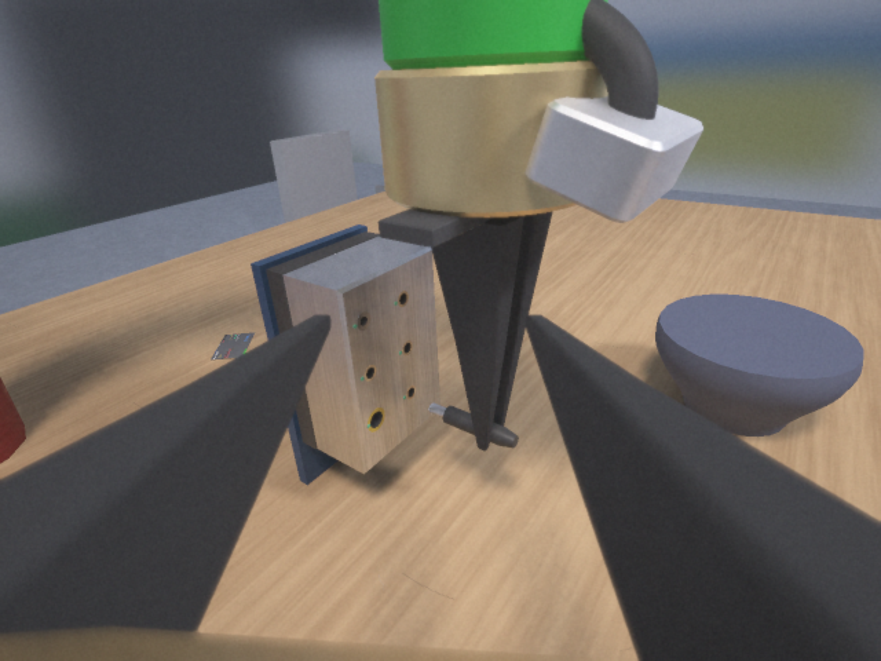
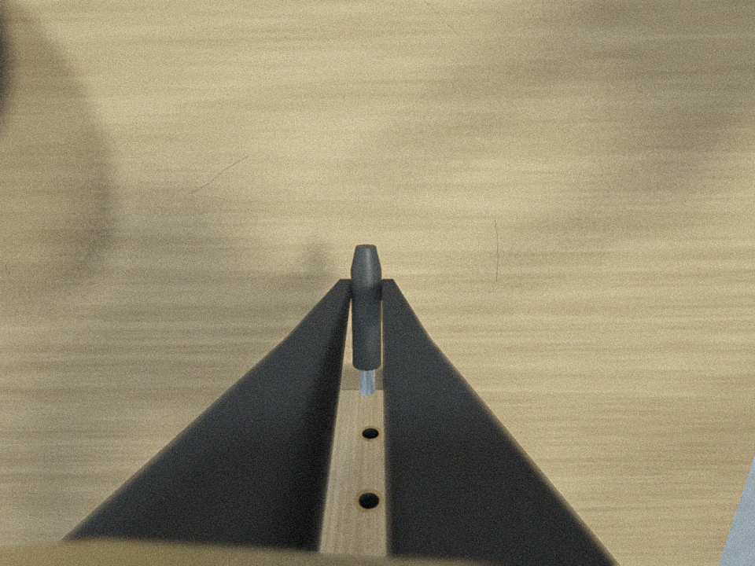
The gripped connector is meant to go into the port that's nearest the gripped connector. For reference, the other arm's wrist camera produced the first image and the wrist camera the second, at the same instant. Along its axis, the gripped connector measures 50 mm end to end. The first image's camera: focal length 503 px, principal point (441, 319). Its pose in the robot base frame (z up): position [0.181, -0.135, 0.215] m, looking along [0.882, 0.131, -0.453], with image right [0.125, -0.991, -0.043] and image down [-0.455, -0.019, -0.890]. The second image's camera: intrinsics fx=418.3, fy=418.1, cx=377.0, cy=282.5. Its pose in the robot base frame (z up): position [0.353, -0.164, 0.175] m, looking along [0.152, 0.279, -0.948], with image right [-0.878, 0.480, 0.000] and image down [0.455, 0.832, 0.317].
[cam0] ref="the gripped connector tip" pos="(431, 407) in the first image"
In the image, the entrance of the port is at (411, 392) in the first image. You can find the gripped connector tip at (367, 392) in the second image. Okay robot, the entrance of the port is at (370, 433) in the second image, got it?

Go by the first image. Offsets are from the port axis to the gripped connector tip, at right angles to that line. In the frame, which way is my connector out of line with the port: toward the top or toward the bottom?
bottom
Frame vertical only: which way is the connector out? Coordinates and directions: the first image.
Toward the bottom
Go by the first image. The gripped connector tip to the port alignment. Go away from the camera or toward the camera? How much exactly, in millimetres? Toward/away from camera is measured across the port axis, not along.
4.7 mm toward
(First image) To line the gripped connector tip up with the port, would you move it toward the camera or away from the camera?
toward
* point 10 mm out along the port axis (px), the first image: (425, 398)
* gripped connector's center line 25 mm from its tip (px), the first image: (470, 423)
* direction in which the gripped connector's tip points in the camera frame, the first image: [-0.81, -0.23, 0.54]
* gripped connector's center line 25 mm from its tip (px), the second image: (366, 324)
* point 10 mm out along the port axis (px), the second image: (370, 407)
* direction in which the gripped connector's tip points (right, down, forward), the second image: [0.00, 0.95, 0.32]
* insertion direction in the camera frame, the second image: [0.00, 0.95, 0.32]
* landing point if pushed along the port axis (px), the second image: (367, 422)
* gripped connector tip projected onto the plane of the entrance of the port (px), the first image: (413, 399)
